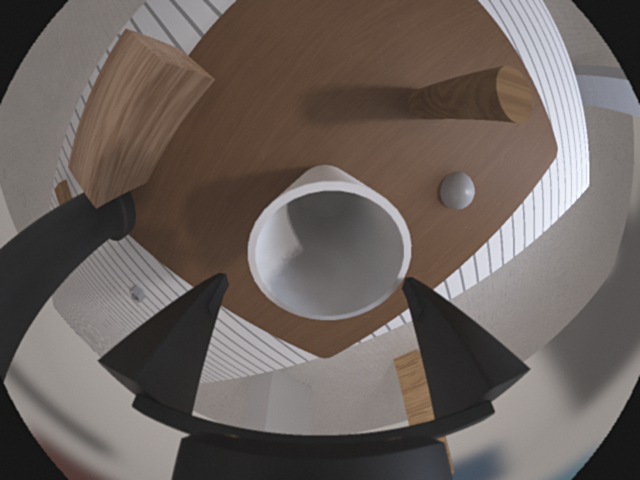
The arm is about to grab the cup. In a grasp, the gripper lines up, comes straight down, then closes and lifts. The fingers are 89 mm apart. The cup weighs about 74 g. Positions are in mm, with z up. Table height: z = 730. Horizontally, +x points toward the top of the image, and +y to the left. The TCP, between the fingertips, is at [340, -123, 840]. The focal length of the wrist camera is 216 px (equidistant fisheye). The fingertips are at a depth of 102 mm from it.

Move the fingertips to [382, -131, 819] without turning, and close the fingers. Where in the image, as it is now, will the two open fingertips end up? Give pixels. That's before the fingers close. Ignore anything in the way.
[241, 185] and [417, 191]

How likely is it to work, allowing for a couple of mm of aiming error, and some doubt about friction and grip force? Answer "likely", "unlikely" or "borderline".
borderline

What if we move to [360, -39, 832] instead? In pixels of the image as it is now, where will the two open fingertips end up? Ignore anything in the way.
[120, 236] and [233, 239]

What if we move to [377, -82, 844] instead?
[141, 217] and [322, 215]
